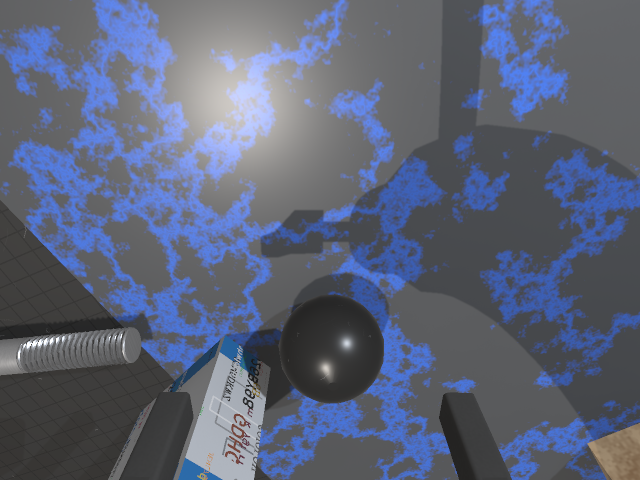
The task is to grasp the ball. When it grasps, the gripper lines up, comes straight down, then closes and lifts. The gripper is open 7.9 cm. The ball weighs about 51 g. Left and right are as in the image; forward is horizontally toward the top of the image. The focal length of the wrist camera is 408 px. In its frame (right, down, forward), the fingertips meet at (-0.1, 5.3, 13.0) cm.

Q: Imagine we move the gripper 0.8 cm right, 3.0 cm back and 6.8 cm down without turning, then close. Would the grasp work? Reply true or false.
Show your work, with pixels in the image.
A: Open fingertips: (253, 340) and (411, 341)
Their height above the table: 3.3 cm
Way in: clear.
The fingers overlap it by 2.2 cm from their tips.
Width at the pads: 5.1 cm
Once gripped, the pads press on it about 15° from head-on.
Weight: about 51 g
Center of mass: (331, 347), 0.8 cm horizontally from the middle of where it's gripped
The pads can hold that.
Answer: true

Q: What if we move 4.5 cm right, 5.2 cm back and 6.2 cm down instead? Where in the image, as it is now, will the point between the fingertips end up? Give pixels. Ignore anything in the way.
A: (405, 384)

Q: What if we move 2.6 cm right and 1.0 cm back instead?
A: (396, 426)
